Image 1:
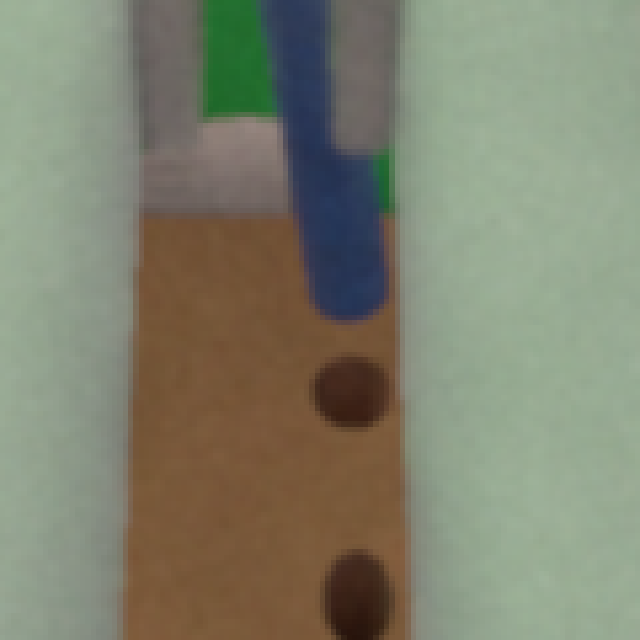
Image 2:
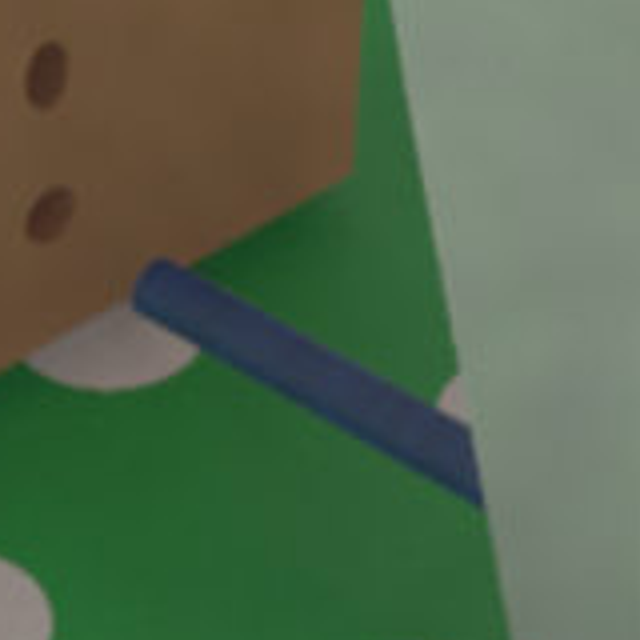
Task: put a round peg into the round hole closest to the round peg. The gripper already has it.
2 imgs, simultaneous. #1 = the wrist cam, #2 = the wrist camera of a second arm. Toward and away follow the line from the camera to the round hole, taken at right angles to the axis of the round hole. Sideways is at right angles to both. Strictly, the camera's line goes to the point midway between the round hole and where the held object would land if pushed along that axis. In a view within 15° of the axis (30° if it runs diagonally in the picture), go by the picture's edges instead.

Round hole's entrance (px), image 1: (352, 392)
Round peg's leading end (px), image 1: (349, 286)
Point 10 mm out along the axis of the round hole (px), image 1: (357, 297)
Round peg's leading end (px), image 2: (152, 286)
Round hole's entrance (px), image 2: (50, 215)
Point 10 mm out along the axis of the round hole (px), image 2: (145, 280)
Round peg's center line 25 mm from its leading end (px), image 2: (441, 448)
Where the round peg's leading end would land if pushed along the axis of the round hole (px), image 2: (55, 219)
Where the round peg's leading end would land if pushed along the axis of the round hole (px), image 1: (344, 383)

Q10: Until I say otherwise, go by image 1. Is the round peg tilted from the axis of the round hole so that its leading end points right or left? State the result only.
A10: Right

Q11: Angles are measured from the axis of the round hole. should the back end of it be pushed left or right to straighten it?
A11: right

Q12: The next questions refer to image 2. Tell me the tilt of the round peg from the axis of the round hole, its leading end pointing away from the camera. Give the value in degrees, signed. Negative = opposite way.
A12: -4

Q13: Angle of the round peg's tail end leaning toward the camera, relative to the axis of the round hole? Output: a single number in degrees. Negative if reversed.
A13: -4

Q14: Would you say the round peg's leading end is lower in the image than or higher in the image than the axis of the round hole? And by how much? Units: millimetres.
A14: 0 mm
